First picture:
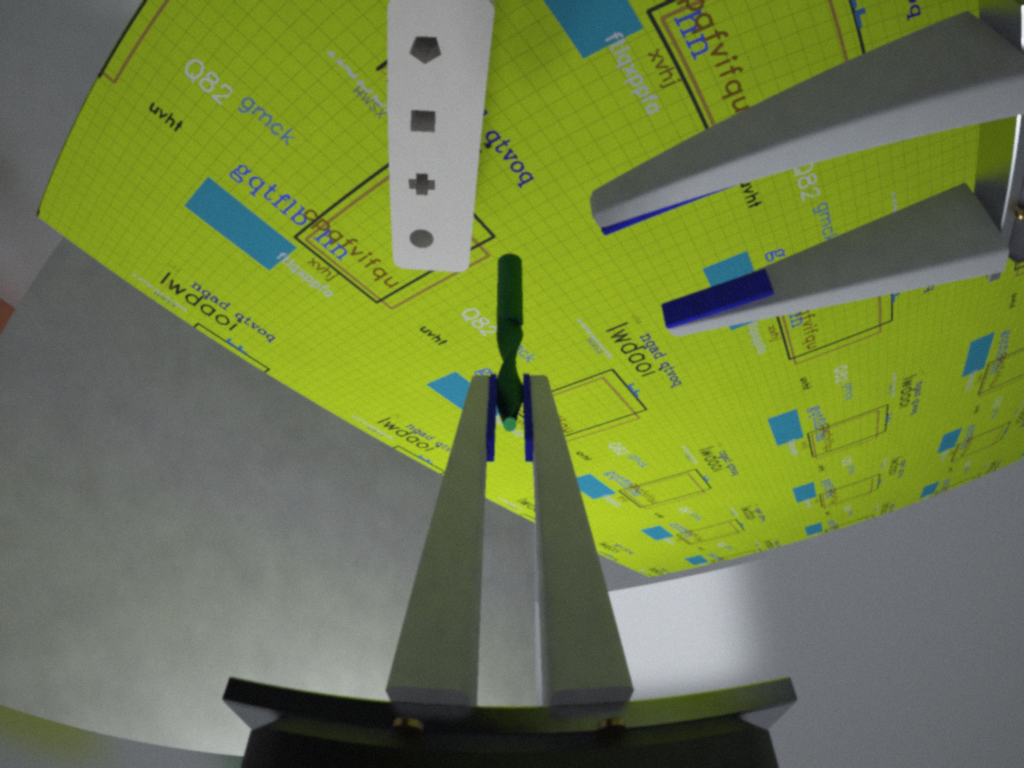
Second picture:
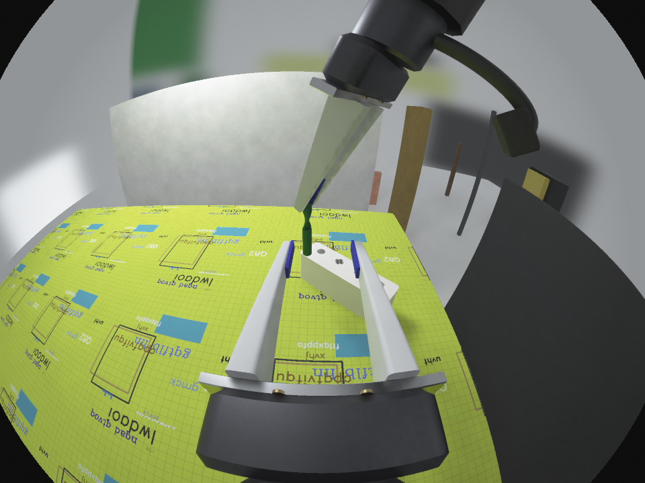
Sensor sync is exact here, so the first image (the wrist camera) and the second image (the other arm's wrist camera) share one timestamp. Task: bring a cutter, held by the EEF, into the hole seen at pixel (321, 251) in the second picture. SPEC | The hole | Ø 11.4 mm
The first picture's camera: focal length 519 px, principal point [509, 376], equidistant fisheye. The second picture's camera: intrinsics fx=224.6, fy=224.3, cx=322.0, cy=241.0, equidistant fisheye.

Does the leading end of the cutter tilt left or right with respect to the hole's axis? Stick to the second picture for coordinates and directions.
Right
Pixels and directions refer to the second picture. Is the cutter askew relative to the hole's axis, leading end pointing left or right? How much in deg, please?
Right, 2°
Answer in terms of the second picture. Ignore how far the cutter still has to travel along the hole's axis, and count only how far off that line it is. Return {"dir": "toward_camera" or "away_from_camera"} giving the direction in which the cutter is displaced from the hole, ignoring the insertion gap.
{"dir": "toward_camera"}
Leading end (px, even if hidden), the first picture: [509, 260]
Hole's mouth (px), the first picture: [421, 238]
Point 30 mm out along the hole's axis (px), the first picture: [413, 283]
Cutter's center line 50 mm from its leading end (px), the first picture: [509, 358]
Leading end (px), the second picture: [307, 254]
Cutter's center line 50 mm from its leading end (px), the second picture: [306, 215]
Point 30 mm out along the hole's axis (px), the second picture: [322, 232]
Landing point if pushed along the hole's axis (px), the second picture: [306, 268]
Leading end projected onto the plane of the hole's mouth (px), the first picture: [509, 227]
